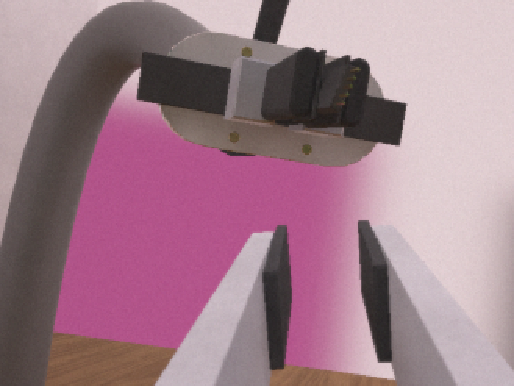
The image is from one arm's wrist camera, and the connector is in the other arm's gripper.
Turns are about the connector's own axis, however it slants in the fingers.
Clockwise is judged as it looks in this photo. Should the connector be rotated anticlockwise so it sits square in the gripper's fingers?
Yes
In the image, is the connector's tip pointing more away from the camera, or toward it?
Toward
